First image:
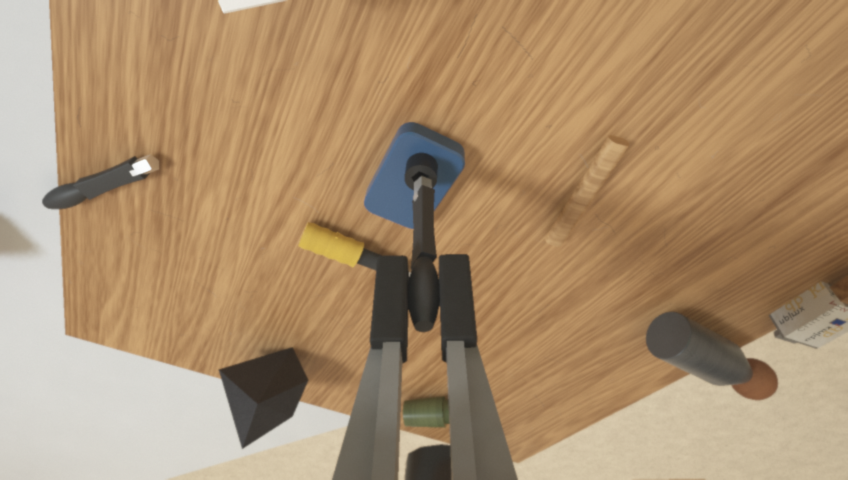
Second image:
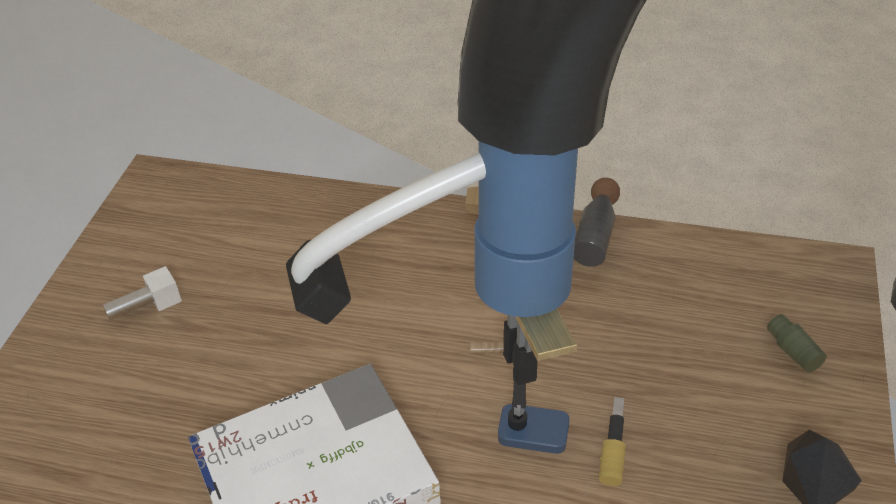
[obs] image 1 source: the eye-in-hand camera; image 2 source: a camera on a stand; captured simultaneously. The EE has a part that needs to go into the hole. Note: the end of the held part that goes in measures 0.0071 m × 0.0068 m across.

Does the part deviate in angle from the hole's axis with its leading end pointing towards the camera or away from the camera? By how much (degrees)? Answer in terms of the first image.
towards, 1.4°
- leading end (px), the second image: (518, 412)
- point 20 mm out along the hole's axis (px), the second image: (518, 397)
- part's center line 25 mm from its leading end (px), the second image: (519, 387)
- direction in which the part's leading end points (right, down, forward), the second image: [0.02, 0.75, 0.66]
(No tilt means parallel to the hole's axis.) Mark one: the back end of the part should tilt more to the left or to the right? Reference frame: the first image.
left
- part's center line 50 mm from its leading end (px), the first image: (423, 279)
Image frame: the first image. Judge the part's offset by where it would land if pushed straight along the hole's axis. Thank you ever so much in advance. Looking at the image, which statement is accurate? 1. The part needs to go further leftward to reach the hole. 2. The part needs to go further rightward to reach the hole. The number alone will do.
1
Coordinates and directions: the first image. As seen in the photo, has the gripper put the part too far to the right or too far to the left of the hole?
It has put it too far to the right.
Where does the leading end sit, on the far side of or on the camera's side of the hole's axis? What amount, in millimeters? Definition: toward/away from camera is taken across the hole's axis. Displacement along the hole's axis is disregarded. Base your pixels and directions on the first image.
far side, 1 mm
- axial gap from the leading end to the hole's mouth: 1 mm
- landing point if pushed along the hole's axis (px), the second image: (518, 413)
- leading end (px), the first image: (423, 183)
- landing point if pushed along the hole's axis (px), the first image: (423, 181)
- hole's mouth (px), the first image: (420, 179)
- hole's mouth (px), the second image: (517, 415)
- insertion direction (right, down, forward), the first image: [0.05, -0.69, 0.72]
